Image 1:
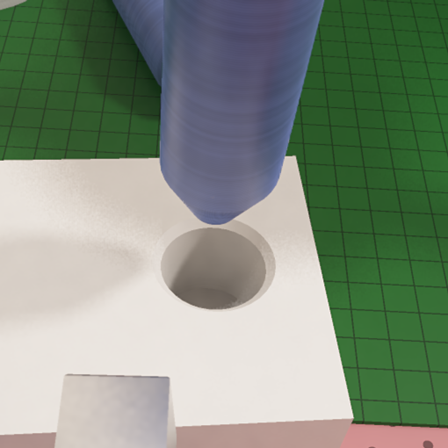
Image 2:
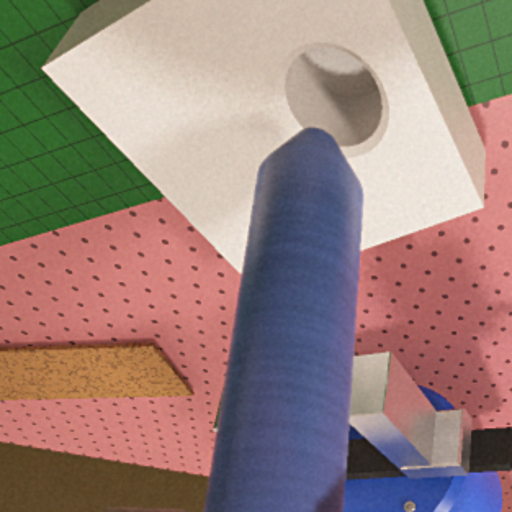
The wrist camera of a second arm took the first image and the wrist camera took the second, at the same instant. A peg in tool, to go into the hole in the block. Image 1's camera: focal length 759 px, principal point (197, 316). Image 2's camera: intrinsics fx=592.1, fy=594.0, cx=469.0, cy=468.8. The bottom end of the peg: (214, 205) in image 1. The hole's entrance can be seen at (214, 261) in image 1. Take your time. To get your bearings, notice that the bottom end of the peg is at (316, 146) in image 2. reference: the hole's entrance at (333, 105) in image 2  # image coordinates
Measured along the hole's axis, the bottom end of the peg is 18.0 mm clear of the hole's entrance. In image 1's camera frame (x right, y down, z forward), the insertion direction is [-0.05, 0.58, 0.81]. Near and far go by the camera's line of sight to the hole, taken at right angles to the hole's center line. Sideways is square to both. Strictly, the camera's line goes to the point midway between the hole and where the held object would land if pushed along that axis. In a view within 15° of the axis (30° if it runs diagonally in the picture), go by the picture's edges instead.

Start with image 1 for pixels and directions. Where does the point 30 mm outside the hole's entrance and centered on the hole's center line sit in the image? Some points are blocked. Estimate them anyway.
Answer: (224, 165)
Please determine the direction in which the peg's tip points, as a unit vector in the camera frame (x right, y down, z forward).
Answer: [-0.06, 0.47, 0.88]
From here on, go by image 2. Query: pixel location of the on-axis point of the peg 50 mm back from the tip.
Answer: (297, 320)
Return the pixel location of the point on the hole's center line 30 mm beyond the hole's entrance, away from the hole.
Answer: (314, 179)
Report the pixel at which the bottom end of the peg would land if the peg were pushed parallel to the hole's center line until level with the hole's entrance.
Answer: (327, 103)
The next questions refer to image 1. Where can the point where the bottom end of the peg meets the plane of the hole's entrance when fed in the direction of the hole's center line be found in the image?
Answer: (209, 259)
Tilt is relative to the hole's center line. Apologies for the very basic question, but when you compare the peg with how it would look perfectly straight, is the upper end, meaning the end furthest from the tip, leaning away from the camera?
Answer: No
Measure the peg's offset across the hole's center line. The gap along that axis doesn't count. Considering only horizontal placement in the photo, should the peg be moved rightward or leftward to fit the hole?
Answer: It should be moved rightward.
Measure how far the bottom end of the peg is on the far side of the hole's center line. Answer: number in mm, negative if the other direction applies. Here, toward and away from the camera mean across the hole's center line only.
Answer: 1
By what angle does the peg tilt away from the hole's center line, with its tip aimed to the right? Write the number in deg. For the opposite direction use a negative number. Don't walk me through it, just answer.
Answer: -1
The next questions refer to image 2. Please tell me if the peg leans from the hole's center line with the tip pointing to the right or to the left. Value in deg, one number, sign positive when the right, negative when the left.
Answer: -6
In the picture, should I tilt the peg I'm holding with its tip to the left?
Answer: No
